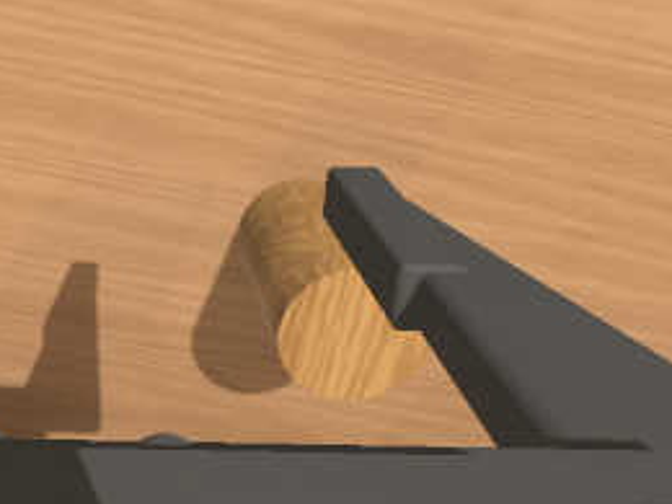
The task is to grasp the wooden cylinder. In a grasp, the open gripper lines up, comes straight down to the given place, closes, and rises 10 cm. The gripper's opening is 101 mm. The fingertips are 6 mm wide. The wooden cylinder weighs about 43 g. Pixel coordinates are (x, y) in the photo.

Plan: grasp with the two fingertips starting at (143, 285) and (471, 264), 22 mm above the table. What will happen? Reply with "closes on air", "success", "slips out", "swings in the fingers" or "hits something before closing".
success
